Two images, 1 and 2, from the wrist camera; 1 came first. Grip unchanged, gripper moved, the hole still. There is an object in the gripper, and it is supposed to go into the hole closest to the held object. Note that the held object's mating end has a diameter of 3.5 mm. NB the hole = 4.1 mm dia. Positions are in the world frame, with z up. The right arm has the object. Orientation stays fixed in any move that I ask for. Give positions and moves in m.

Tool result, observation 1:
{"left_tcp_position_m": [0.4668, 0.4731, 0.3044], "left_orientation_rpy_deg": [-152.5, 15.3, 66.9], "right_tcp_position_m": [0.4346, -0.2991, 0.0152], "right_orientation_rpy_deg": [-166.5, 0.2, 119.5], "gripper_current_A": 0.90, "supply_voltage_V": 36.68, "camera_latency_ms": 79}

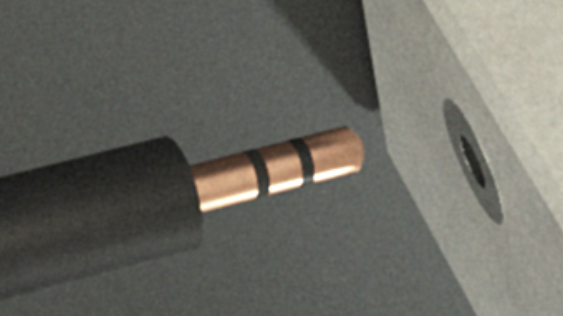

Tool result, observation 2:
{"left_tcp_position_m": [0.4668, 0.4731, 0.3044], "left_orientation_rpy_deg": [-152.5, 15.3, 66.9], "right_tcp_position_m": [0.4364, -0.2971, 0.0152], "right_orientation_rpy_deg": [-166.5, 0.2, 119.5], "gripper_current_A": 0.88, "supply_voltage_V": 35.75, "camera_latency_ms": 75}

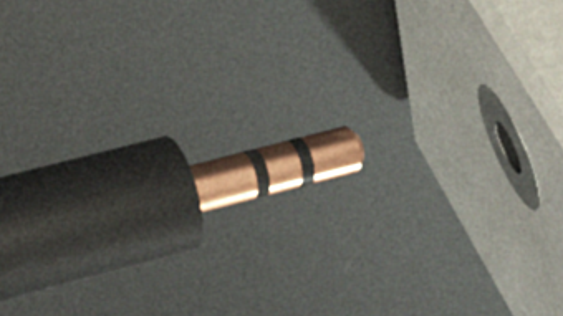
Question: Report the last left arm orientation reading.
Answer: [-152.5, 15.3, 66.9]
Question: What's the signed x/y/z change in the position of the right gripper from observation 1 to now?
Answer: [0.0018, 0.0020, 0.0000]
